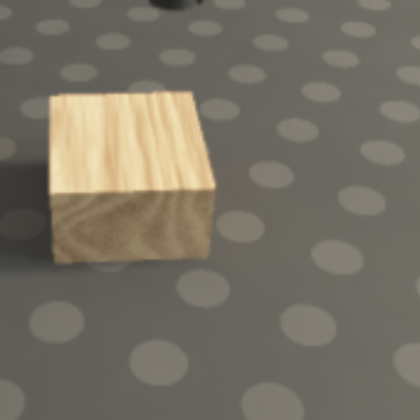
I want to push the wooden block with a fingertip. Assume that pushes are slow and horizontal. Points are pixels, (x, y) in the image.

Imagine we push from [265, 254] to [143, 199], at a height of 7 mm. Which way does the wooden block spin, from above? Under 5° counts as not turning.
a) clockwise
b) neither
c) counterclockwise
a
